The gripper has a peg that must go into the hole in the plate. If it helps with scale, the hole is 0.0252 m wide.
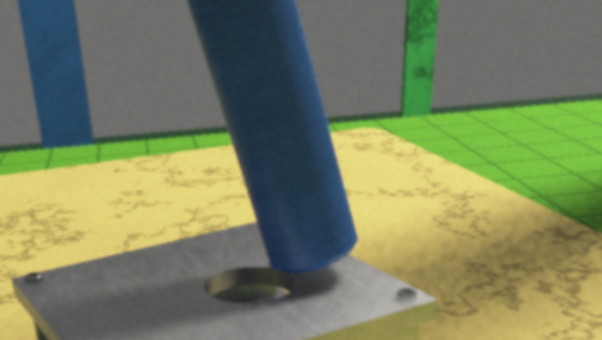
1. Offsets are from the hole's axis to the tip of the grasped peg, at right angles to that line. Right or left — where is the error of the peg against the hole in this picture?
Right
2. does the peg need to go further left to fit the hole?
yes
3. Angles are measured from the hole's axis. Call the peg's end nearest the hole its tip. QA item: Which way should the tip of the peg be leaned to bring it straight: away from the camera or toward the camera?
The tip should be leaned 5° away from the camera.
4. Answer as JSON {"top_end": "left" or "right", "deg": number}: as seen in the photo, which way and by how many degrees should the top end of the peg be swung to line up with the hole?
{"top_end": "right", "deg": 15}
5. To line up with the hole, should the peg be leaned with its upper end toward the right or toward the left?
Its upper end should be leaned toward the right.
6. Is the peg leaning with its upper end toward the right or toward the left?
Its upper end is leaning toward the left.
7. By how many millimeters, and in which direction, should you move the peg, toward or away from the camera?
5.5 mm toward the camera
